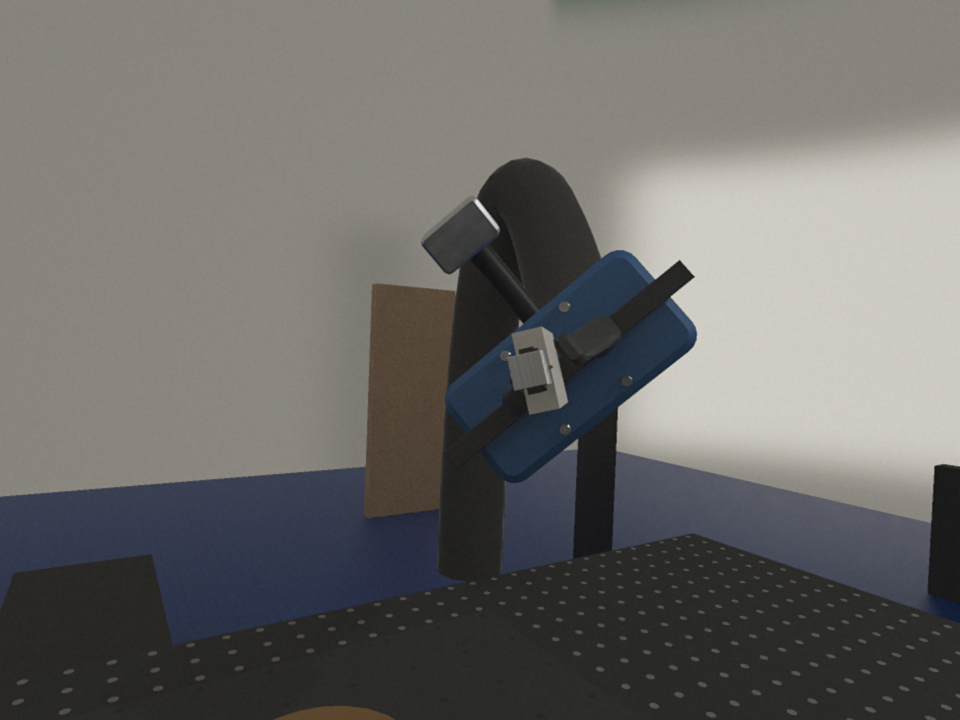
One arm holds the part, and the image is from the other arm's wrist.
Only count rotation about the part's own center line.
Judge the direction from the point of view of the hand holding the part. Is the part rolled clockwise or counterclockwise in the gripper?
counterclockwise
